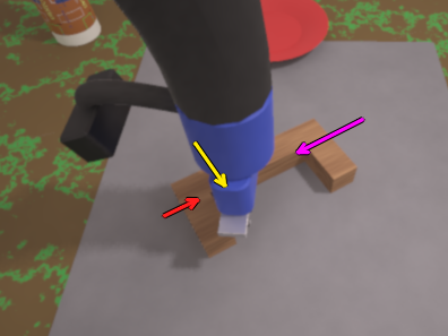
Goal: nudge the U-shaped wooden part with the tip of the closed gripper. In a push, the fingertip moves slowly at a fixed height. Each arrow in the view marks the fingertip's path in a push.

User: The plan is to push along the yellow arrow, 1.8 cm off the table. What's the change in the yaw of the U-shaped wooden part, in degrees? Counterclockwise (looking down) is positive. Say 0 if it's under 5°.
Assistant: 20

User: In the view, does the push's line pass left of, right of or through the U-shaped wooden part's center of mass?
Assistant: Left of it

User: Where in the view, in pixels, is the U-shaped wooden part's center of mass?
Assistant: [260, 175]

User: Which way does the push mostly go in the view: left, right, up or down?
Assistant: down

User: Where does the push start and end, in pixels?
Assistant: From [195, 143] to [224, 185]
